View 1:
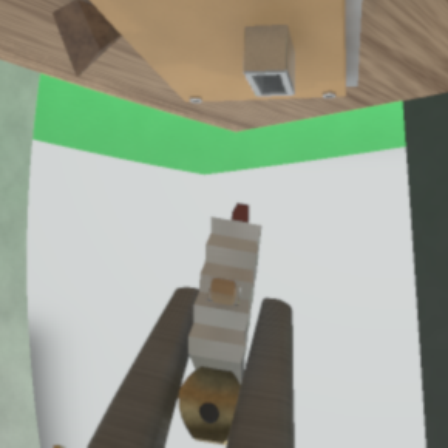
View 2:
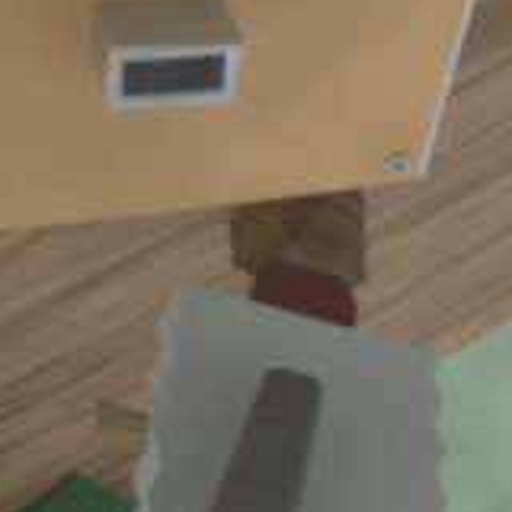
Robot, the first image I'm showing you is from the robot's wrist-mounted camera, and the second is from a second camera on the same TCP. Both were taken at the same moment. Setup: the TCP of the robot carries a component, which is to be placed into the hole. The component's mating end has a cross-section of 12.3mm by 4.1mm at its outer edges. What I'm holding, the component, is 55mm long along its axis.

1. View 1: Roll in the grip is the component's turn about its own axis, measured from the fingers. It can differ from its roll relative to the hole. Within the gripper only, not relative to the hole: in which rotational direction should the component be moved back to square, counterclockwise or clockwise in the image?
Counterclockwise
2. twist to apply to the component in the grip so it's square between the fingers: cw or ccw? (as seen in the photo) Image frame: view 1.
ccw
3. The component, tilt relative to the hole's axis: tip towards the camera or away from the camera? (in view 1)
Away
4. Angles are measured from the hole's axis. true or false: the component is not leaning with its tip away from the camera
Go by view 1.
false
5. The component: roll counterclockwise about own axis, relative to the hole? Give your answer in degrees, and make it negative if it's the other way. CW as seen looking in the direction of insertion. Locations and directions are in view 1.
-11
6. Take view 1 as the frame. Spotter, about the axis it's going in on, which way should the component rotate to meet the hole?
Counterclockwise
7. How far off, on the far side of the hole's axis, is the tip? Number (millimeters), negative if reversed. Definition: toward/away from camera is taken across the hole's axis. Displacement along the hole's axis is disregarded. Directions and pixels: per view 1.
10.2
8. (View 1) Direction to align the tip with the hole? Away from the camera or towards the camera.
Towards
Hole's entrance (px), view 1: (270, 85)
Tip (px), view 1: (242, 212)
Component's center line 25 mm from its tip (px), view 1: (226, 309)
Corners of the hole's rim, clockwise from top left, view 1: (253, 76), (279, 75), (285, 93), (263, 94)
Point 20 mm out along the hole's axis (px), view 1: (271, 169)
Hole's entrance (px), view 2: (175, 77)
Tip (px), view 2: (304, 273)
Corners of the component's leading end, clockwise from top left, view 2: (273, 256), (342, 277), (334, 290), (265, 270)
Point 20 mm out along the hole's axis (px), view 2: (218, 181)
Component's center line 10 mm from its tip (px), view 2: (298, 341)
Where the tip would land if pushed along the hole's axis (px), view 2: (232, 121)
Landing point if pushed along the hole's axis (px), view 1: (242, 97)
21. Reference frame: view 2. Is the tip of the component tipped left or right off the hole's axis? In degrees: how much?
24° right
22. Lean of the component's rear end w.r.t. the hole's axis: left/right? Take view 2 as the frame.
Left
